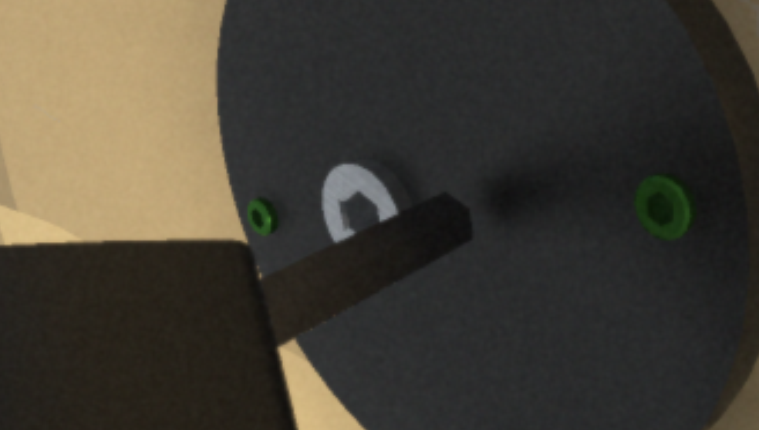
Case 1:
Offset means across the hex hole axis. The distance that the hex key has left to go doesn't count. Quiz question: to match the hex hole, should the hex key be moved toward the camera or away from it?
Away from it
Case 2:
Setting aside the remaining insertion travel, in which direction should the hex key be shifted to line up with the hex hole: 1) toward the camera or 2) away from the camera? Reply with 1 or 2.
2
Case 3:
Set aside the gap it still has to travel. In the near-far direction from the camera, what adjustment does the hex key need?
Move it farther from the camera.
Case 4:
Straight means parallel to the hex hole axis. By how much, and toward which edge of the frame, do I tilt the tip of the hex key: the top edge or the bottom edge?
3° toward the bottom edge
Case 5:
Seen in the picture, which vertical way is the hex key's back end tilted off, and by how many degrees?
Down, 3°
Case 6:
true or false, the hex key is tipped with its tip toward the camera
false
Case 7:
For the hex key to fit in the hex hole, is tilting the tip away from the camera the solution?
No
